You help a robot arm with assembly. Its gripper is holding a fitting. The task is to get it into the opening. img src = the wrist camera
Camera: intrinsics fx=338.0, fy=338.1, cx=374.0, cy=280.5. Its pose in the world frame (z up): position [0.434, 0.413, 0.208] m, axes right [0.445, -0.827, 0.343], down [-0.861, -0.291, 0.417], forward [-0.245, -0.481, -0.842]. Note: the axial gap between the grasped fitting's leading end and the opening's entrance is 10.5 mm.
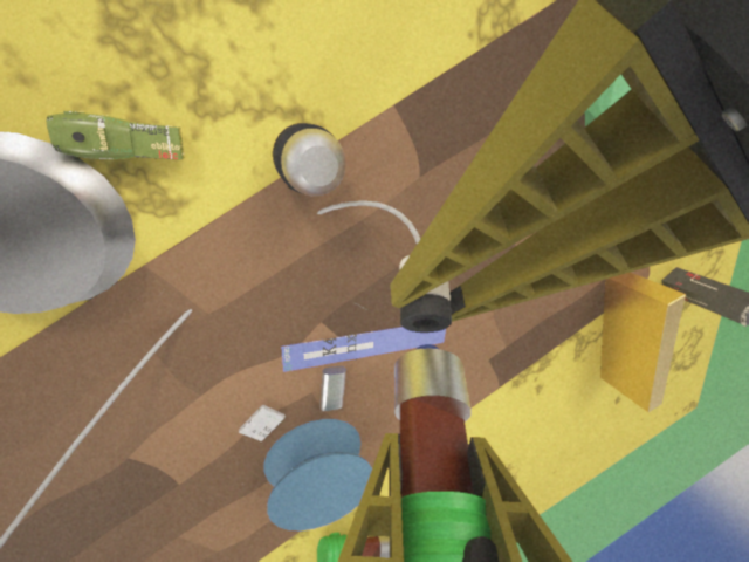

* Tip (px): (427, 351)
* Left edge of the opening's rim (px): (412, 324)
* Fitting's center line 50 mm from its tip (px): (438, 475)
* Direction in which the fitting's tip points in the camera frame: [0.04, -0.69, 0.73]
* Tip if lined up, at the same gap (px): (427, 347)
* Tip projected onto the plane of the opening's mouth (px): (426, 329)
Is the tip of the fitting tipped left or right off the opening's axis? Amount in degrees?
Left, 2 degrees
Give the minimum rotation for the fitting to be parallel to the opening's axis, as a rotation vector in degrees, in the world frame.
[8, -15, 7]
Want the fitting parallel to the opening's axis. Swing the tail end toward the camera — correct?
No
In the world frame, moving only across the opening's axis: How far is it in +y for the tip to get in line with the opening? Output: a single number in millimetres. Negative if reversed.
4.2
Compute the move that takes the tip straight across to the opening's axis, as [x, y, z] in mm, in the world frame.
[3.5, 4.2, 3.0]
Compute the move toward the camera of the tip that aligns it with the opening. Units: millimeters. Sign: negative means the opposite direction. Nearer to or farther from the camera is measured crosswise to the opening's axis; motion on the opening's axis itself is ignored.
6.2
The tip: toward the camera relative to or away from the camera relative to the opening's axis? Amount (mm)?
Away, 6.2 mm
